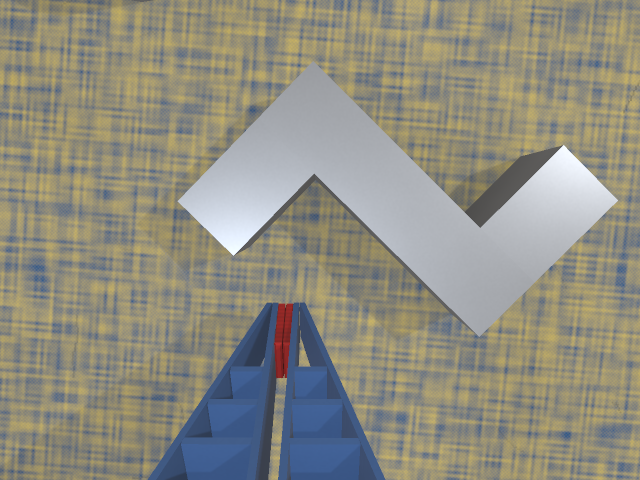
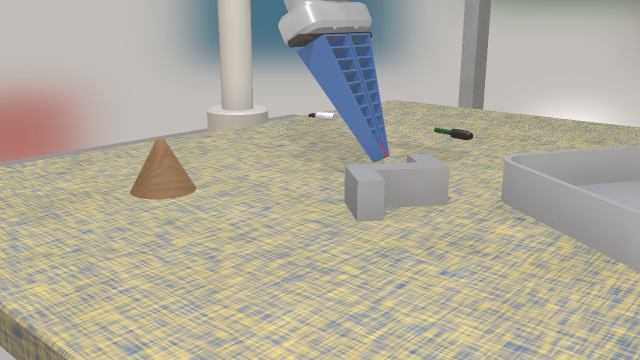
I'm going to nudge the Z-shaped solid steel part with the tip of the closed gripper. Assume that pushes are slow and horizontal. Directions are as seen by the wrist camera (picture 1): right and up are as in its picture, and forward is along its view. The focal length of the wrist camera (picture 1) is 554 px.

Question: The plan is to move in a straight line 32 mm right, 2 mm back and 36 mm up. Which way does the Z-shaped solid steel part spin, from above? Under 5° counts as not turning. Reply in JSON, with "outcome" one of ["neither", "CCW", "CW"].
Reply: {"outcome": "neither"}
